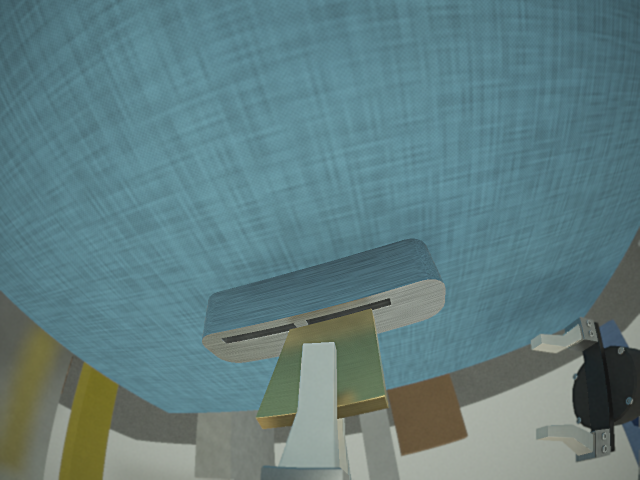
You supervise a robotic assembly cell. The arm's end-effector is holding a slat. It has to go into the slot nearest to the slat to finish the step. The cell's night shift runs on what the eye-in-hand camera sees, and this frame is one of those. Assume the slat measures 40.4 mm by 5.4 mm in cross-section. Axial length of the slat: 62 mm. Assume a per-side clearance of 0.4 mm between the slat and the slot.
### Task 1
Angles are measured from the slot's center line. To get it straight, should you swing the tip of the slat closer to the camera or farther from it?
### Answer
closer
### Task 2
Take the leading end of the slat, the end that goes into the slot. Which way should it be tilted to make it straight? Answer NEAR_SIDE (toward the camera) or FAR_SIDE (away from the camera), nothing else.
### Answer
NEAR_SIDE
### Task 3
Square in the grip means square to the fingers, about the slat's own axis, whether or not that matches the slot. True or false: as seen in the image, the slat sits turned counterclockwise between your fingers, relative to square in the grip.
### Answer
True
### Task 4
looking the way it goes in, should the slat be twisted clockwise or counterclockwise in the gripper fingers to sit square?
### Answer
clockwise
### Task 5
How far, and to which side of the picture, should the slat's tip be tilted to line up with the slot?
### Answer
6° to the left
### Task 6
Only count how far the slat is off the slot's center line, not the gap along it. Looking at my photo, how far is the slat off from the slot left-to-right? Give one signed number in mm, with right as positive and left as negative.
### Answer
-8.9 mm
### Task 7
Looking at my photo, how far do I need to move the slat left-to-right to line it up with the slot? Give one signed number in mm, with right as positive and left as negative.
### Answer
+8.9 mm
